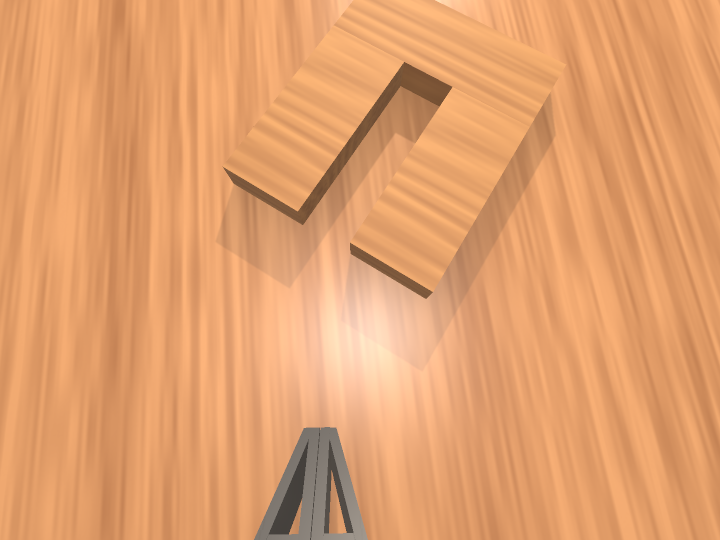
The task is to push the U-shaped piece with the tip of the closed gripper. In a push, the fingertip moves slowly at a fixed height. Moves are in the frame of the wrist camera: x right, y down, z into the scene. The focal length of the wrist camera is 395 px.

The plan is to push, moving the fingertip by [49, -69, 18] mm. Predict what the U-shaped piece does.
It slides, and turns counterclockwise by about 25° (seen from above).
